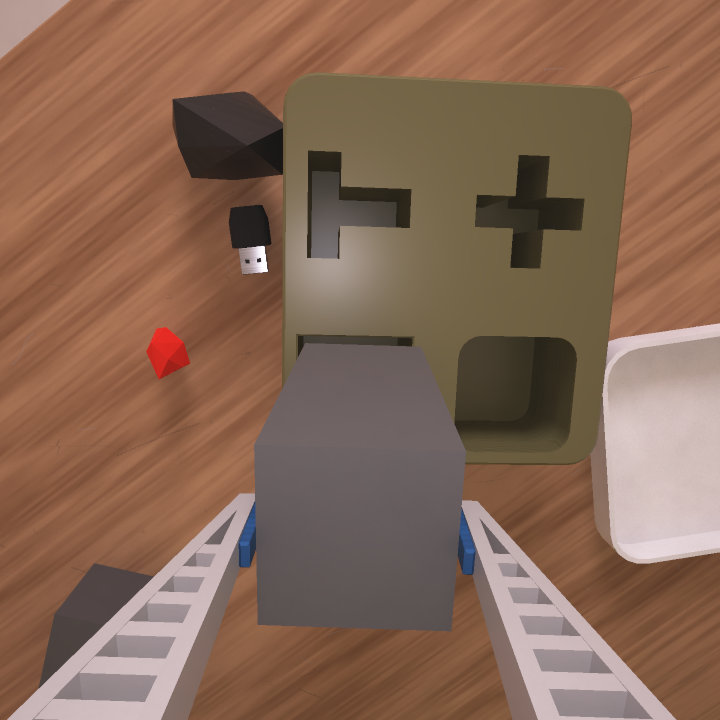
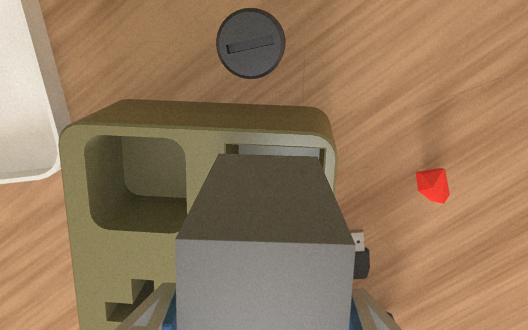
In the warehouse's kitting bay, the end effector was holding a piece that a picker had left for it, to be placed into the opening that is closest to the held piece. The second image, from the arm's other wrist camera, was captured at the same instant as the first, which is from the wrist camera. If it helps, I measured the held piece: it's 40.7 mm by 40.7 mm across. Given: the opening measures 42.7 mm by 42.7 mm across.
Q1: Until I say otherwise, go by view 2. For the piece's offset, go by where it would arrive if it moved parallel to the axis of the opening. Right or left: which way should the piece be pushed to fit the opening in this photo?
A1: It should be pushed to the right.

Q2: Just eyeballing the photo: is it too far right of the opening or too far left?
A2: It's too far left.

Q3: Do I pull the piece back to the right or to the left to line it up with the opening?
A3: right

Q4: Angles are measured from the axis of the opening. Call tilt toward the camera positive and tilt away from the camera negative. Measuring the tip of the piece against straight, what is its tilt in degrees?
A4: -5°

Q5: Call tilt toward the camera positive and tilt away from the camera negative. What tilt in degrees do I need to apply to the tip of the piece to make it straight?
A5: +5°

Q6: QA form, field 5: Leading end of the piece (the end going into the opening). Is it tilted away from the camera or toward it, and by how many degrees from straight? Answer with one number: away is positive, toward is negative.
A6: 5°

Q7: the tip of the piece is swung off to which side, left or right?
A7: left
